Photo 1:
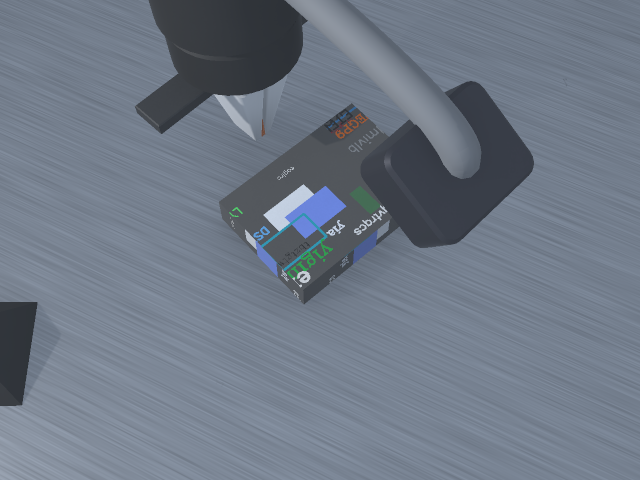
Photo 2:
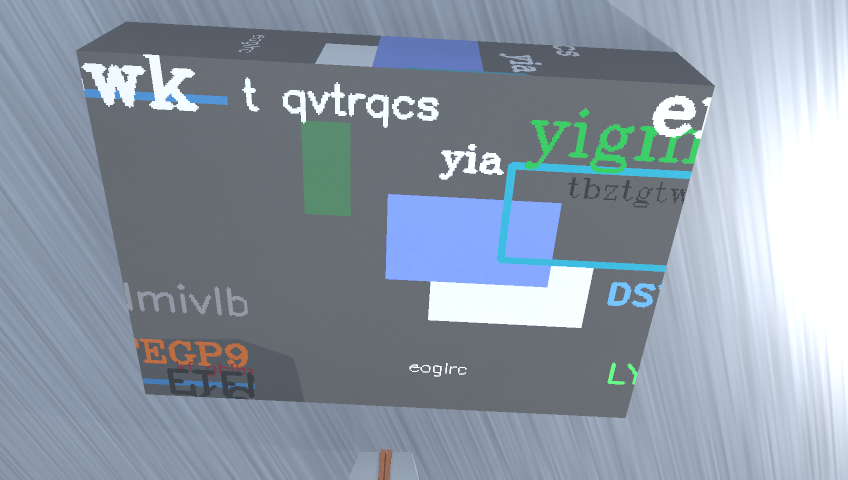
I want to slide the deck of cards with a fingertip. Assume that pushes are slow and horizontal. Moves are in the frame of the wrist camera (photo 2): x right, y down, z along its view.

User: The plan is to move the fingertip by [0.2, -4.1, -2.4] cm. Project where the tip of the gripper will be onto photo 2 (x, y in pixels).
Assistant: [392, 280]

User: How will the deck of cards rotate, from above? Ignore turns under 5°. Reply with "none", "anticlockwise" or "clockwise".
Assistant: none
